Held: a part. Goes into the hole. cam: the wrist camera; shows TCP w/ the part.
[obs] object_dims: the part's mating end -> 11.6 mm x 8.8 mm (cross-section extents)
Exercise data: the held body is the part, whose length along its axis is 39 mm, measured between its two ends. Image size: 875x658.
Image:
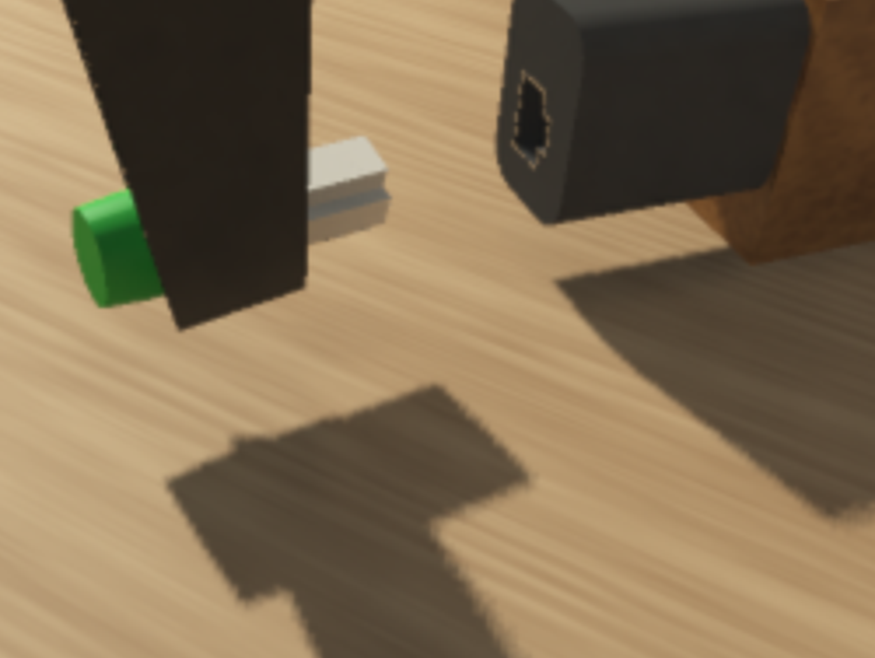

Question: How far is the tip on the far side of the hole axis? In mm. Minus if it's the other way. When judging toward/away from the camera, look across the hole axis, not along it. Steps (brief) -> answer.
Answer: Tip at [369, 182], hole at [529, 120]
Gap along the axis ≈ 27.4 mm
Pushed straight in, it lands at [548, 154]
Its miss has a component of 14.6 px closer to the camera
Scale that way ≈ 3.12 px/mm
Offset = 14.6 / 3.12 = 4.7 mm
Final answer: -4.7
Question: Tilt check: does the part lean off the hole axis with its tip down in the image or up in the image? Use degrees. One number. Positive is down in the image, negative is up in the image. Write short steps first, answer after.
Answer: Tip at [369, 182]
30 mm back along its center line: [161, 238]
If it were straight, that would be at [149, 216]
The difference has a component of 23.4 px down in the image
At about 7.95 px/mm, that's 23.4 / 7.95 = 2.9 mm
Its rear end leans asin(2.9 / 30) = 6° that way, so its tip points up in the image
Final answer: -6
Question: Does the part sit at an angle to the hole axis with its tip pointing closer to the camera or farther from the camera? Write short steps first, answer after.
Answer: If it were straight, the part would be seen about 72° from end-on
It's seen about 64° from end-on
Its rear end leans 72 - 64 = 8° closer to the camera, so its tip points farther from the camera
Final answer: farther
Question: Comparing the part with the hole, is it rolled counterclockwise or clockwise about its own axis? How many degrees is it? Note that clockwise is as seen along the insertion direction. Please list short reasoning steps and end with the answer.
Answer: Across its tip, its midline runs from [354, 160] to [385, 204]
Matched to the hole, that would run from [353, 167] to [386, 197]
So it's rolled about 16° clockwise
Final answer: 16 degrees clockwise
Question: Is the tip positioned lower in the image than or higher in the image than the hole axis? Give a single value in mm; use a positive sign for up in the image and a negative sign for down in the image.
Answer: -5.3
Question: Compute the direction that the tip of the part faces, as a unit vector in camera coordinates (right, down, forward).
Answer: [0.85, -0.27, 0.45]
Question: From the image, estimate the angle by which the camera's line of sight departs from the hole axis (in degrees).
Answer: 64
